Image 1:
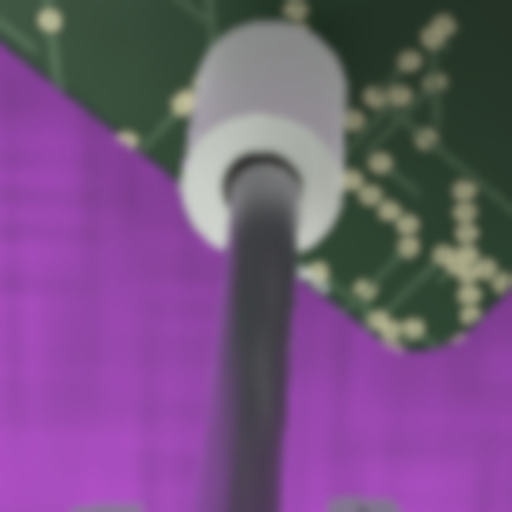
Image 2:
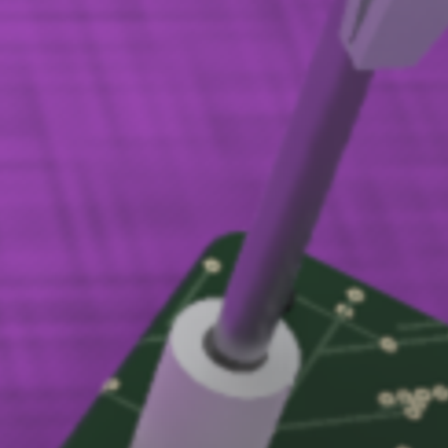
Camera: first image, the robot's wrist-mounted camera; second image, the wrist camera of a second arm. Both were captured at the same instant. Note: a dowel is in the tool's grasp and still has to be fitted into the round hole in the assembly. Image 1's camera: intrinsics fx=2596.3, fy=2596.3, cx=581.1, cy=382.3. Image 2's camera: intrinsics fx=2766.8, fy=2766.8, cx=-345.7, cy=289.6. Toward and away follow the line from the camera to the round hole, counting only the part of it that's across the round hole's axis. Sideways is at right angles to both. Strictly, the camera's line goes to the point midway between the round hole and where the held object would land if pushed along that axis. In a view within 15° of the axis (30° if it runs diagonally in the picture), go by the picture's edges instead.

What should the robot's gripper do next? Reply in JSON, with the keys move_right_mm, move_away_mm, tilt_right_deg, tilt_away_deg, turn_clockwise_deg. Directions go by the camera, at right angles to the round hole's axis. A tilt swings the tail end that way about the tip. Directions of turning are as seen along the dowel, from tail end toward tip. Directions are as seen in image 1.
{"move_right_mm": -0.3, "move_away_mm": 0.1, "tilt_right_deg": 0, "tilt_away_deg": 0, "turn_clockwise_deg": 0}
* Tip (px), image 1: (266, 196)
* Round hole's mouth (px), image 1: (262, 188)
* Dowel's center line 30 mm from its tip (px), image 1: (245, 424)
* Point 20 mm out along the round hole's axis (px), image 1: (248, 329)
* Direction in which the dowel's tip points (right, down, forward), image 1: [-0.07, -0.48, 0.87]
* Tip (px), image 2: (240, 339)
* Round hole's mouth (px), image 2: (235, 347)
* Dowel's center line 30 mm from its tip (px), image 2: (341, 70)
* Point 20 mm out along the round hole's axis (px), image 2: (299, 175)
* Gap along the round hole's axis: 1 mm
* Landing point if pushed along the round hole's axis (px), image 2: (236, 350)
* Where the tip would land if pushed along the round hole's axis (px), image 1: (266, 188)

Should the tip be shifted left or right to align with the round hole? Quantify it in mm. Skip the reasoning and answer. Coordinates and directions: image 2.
0 mm
